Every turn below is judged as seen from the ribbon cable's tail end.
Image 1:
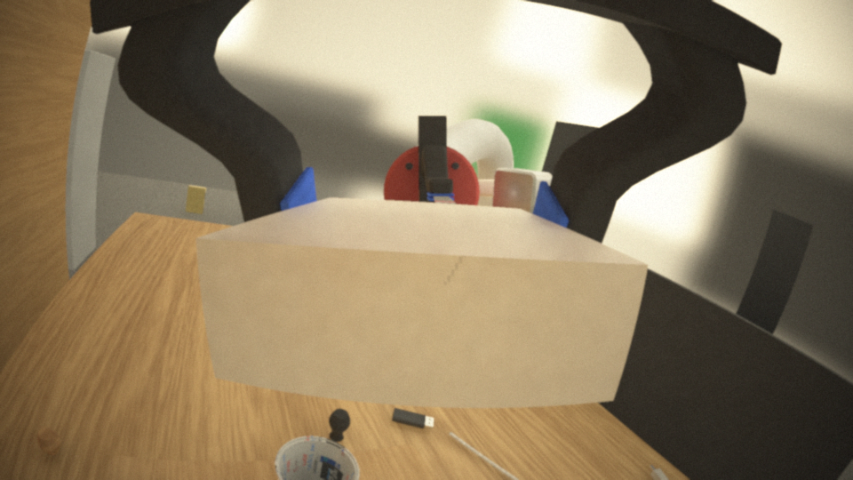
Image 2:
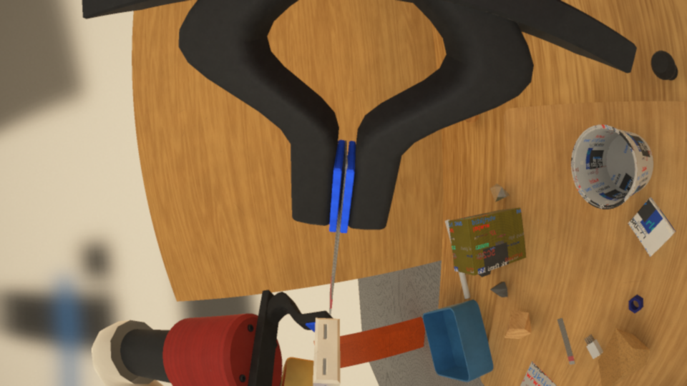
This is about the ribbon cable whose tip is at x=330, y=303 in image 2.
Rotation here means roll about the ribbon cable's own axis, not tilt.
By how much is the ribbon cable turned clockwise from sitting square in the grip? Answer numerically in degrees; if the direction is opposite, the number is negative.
-4
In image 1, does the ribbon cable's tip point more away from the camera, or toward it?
Toward
